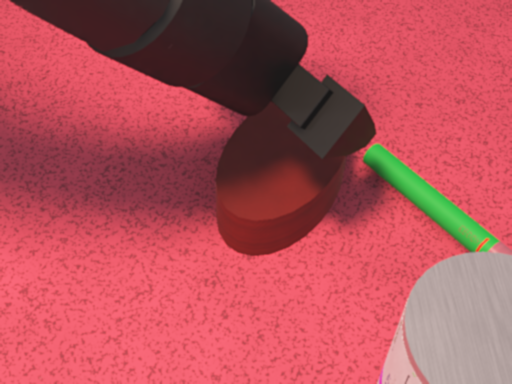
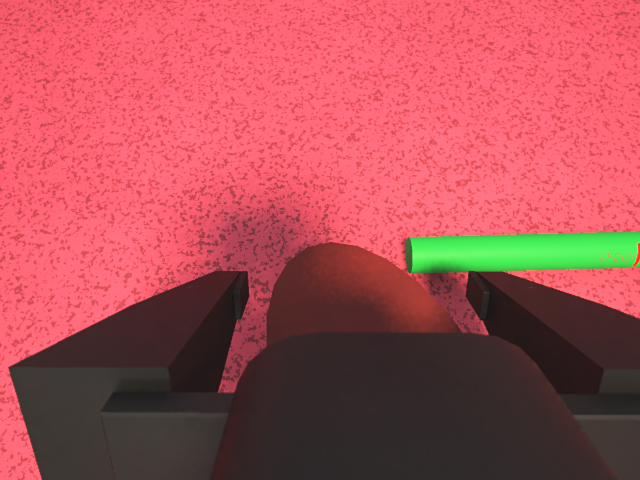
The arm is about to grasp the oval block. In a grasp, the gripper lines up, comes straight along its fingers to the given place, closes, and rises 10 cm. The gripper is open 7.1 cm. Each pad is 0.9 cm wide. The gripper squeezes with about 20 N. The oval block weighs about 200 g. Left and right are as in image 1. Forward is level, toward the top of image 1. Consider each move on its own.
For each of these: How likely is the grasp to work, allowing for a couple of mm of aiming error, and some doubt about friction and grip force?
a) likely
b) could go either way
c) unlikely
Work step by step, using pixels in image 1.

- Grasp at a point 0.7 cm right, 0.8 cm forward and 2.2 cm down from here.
Open fingertips: (293, 86) and (364, 147)
Their height above the table: 2.9 cm
Way in: clear.
The fingers overlap it by 1.1 cm from their tips.
They meet a corner or a slope.
That's too steep for friction to hold.
Answer: c

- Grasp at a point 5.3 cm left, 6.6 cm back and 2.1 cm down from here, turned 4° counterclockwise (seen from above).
Open fingertips: (194, 164) and (273, 237)
Their height above the table: 2.9 cm
Way in: clear.
The fingers overlap it by 0.9 cm from their tips.
They meet a corner or a slope.
That's too steep for friction to hold.
Answer: c
